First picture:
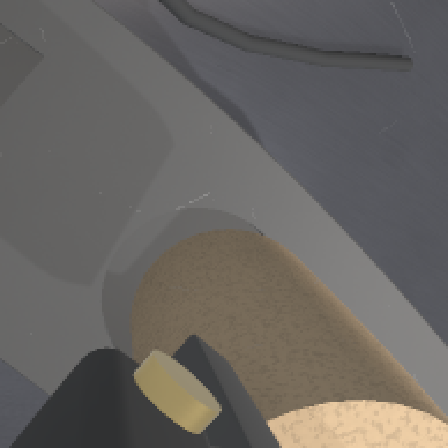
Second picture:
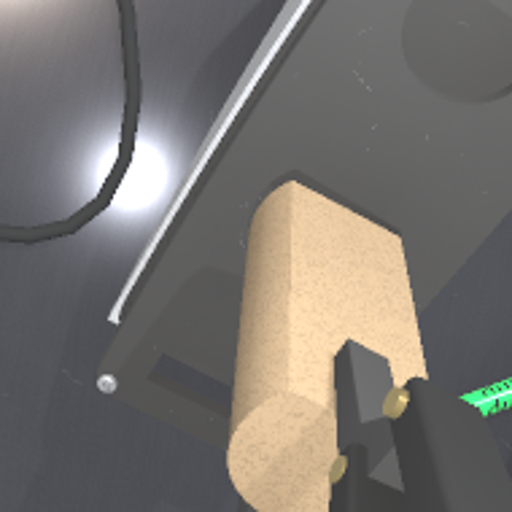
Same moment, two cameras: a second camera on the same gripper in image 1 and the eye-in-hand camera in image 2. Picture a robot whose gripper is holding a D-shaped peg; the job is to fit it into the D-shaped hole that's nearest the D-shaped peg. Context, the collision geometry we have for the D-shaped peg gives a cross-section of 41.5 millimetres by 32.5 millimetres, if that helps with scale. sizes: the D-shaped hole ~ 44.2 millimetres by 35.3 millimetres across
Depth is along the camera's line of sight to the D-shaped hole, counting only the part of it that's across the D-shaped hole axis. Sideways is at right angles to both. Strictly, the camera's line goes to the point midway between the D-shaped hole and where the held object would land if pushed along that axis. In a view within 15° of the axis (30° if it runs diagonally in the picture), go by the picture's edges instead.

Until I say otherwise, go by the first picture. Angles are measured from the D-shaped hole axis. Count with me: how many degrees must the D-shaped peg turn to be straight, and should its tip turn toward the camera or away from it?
1.8 degrees, away from the camera.

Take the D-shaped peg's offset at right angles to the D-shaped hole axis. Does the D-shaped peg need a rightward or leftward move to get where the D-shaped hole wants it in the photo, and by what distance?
Leftward, 3.1 mm

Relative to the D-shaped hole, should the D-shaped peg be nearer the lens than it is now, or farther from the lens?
Nearer

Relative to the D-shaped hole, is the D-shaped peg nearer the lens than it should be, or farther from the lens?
Farther

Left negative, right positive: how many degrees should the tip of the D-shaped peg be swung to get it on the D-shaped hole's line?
-2.9°

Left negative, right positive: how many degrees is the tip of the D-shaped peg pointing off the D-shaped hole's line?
2.9°
